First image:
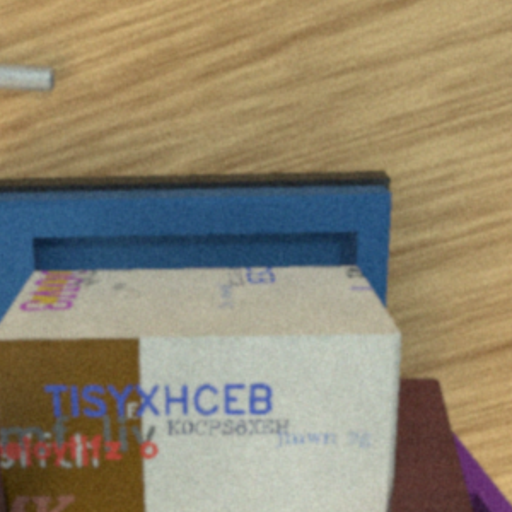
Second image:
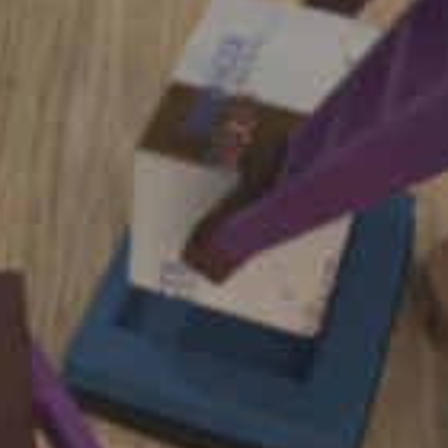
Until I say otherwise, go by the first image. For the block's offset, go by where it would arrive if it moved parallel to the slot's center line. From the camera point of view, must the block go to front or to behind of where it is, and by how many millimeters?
To front, 1.0 mm
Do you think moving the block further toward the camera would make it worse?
No
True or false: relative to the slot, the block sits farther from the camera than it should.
True
